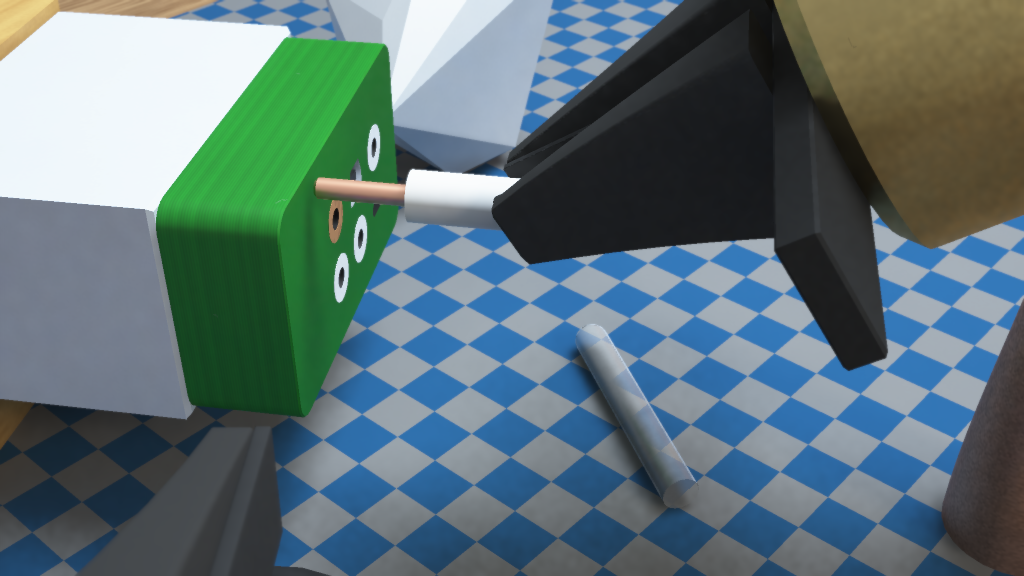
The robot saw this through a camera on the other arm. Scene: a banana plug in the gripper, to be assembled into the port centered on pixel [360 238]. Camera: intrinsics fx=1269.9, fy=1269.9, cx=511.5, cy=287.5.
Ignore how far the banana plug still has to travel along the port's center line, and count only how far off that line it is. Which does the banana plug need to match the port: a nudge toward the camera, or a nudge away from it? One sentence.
It needs a nudge away from the camera.
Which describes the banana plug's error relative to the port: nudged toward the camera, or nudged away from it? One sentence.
It's nudged toward the camera.
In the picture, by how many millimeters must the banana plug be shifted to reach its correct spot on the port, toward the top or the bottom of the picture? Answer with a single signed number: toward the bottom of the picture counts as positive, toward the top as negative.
+9.4 mm
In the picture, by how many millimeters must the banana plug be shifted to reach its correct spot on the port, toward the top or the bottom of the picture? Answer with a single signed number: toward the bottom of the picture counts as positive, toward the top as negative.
+9.4 mm
